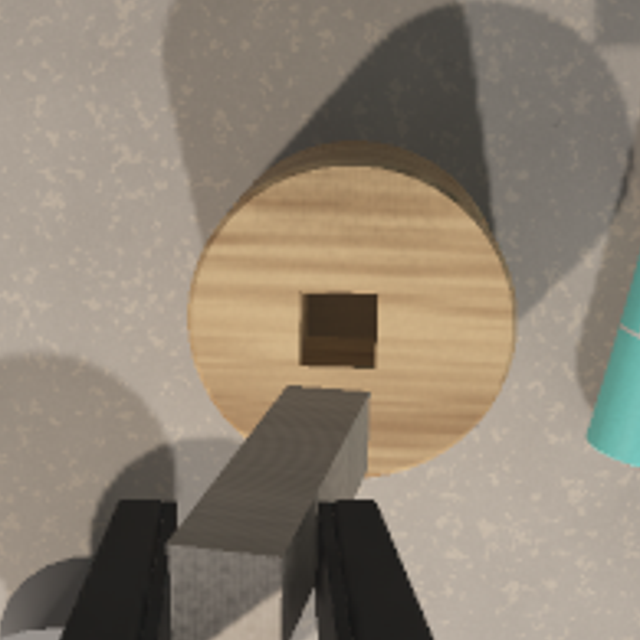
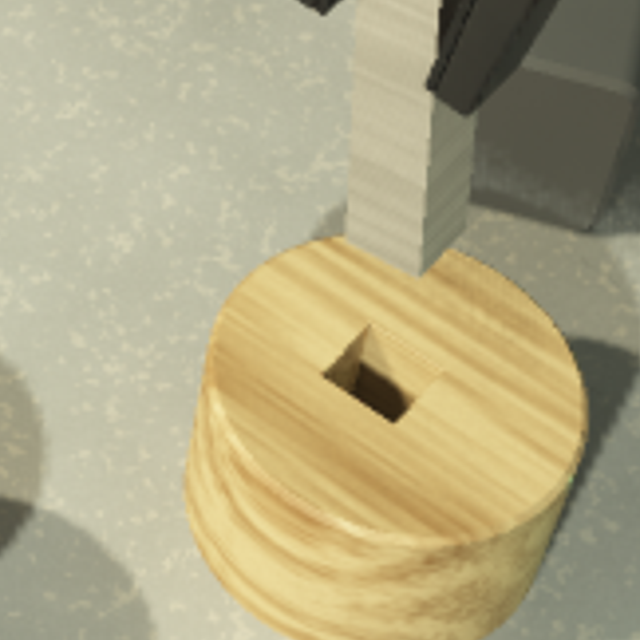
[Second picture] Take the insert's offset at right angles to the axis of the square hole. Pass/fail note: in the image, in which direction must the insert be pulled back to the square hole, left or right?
Right

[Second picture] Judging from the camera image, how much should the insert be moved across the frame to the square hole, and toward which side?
1.4 mm toward the right

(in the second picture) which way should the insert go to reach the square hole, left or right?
right

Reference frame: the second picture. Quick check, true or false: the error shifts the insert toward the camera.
True

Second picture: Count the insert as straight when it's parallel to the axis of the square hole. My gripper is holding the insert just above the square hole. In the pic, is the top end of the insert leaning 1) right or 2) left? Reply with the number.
2

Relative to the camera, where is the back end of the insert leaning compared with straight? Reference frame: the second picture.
Away from the camera
